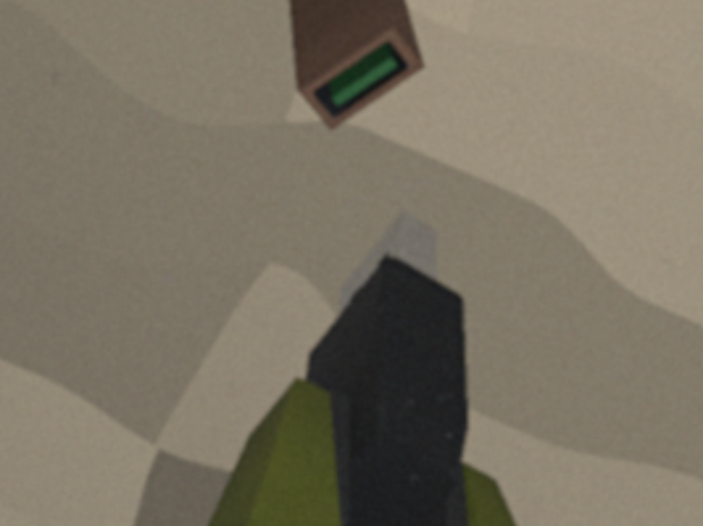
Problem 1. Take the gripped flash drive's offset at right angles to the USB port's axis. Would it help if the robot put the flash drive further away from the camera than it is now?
No

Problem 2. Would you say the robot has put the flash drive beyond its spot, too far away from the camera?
Yes

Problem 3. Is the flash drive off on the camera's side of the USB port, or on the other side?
the other side

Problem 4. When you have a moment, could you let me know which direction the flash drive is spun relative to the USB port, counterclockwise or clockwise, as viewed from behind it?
Counterclockwise

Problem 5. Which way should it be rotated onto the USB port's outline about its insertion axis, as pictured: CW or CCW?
CW

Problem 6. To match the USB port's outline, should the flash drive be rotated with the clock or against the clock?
with

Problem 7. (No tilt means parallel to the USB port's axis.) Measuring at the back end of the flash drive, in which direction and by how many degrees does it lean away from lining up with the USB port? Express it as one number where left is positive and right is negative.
+7°

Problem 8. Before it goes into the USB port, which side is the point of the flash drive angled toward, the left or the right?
It's angled toward the right.

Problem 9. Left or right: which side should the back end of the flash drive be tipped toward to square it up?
Right
